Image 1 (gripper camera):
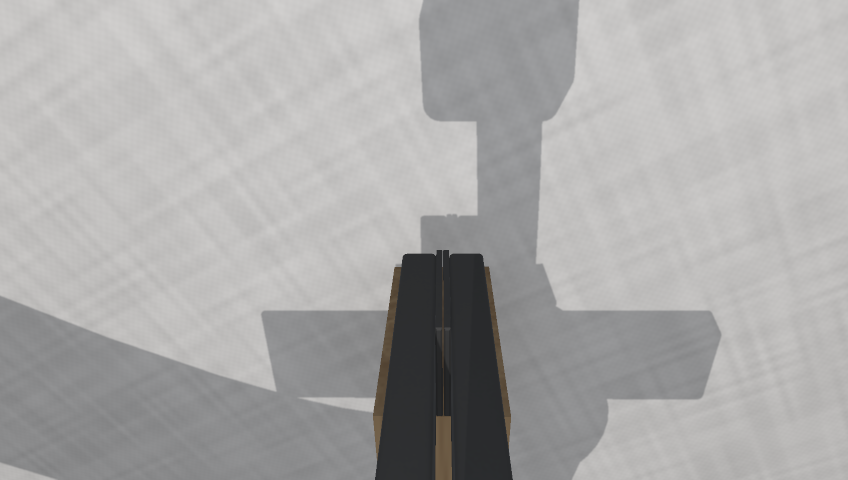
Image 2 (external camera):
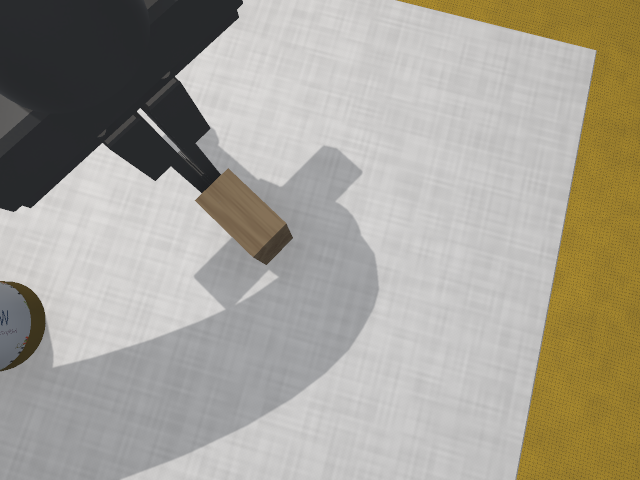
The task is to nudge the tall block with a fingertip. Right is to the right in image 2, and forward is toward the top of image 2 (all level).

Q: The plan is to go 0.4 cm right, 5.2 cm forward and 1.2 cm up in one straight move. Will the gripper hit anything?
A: No.
